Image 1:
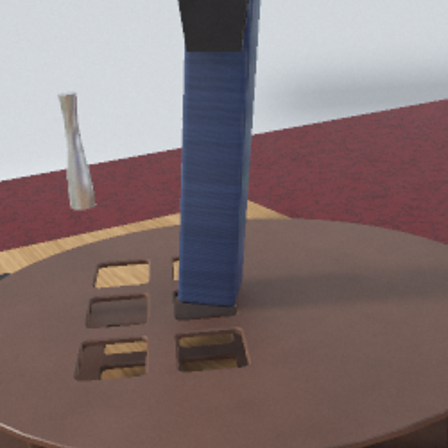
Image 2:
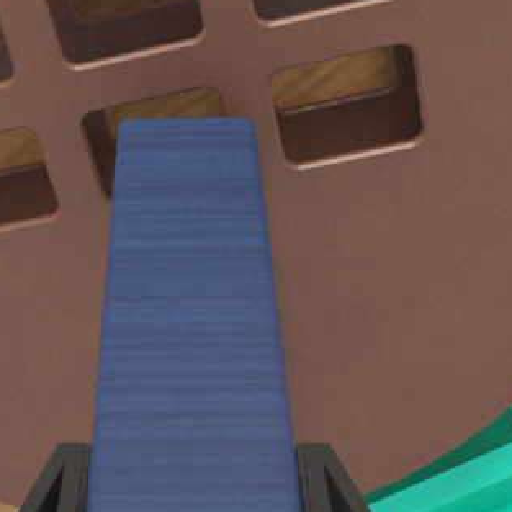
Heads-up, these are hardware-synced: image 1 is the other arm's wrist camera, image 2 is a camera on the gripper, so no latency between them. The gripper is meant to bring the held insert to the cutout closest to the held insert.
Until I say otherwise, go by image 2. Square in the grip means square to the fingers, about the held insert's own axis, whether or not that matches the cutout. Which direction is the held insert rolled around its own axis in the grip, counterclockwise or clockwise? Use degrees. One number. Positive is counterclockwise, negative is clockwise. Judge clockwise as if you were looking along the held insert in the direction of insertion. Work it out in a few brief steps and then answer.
Across its tip, its midline runs from (125,159) to (248,157)
Square in the fingers, that would run from (125,159) to (248,157)
So it's rolled about 0°
Answer: 0
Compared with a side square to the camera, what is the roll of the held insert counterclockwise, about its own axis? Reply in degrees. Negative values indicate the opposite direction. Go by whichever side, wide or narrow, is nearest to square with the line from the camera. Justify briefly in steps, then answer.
Across its tip, its midline runs from (125,159) to (248,157)
Square to the camera, that would run from (125,159) to (248,157)
So it's rolled about 0°
Answer: 0
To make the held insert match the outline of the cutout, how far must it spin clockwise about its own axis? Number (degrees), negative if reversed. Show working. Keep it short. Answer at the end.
Across its tip, its midline runs from (125,159) to (248,157)
Matched to the cutout, that would run from (127,170) to (246,146)
So it's rolled about 12° clockwise
Answer: -12
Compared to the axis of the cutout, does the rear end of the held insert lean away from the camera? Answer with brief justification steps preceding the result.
If it were straight, the held insert would be seen about 26° from end-on
It's seen about 32° from end-on
Its rear end leans 32 - 26 = 6° away from the camera, so its tip points towards the camera
Answer: Yes
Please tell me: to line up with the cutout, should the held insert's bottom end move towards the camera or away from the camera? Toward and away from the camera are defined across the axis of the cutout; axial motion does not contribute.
Towards
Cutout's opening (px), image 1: (204,301)
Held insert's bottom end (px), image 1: (210,291)
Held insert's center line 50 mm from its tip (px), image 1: (217,157)
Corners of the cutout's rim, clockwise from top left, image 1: (174,290), (231,285), (237,314), (176,320)
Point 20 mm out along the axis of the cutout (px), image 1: (200,250)
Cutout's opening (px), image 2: (160,148)
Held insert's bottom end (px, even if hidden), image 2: (186,158)
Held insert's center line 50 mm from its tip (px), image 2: (189,316)
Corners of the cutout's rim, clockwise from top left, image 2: (79,116), (217,85), (238,179), (106,207)
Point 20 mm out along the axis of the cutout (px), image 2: (158,192)
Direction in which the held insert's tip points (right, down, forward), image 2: [0.03, -0.59, 0.81]
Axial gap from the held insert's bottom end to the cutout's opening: 1.7 mm
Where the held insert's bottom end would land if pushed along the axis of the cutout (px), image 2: (186,154)
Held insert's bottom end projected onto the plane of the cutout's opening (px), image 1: (211,296)
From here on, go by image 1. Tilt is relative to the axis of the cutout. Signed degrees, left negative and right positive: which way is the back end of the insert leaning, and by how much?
+6°
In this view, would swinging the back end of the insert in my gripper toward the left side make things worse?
No
